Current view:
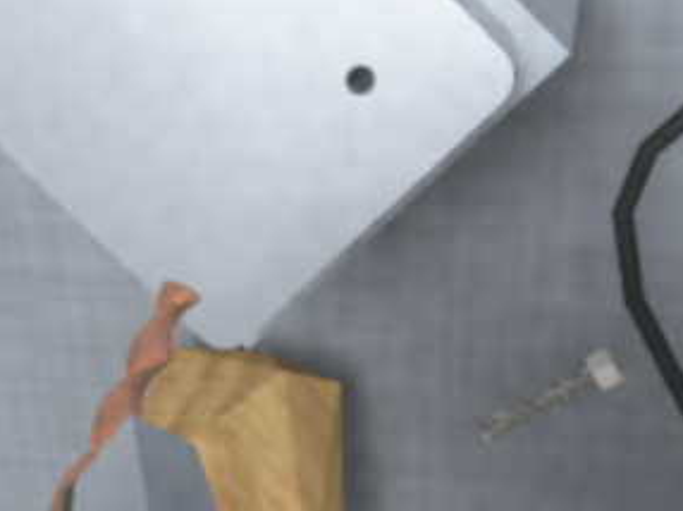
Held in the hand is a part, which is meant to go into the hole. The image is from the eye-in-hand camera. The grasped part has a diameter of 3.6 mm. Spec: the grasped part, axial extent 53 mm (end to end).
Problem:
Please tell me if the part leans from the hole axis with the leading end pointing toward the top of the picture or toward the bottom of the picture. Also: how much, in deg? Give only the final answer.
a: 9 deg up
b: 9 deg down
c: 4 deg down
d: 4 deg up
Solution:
a
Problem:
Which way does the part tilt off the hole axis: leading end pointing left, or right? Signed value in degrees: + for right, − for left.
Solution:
-3
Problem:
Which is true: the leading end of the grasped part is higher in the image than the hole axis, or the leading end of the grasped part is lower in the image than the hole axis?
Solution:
Higher
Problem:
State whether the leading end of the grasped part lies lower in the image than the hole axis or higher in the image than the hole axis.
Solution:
Higher
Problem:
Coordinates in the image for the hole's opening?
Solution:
(360, 80)
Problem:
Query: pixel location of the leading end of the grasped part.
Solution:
(181, 291)
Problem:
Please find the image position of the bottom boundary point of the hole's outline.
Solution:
(358, 93)
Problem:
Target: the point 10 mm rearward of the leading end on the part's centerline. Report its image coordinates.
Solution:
(149, 358)
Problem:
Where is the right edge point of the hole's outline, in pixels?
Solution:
(373, 81)
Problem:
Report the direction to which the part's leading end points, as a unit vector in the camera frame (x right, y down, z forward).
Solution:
[0.29, -0.62, 0.73]
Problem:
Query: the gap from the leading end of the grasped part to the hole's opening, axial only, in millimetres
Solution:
83.7 mm
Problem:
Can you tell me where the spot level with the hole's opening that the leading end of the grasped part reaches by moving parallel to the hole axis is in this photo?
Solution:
(360, 72)
